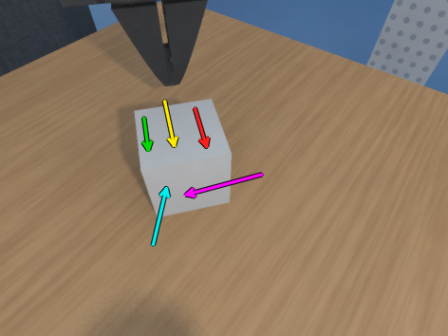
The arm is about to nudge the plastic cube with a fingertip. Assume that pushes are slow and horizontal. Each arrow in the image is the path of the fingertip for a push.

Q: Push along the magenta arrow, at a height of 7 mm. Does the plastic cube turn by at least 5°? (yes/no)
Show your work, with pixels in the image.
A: The push goes from (261, 174) to (186, 194).
In the image, it goes mostly left.
The center of mass is at (184, 158). Projected to the push's height, it's at (186, 175).
The push's line passes below the center of mass.
Pushing left, below the center of mass, turns it clockwise.
Answer: yes
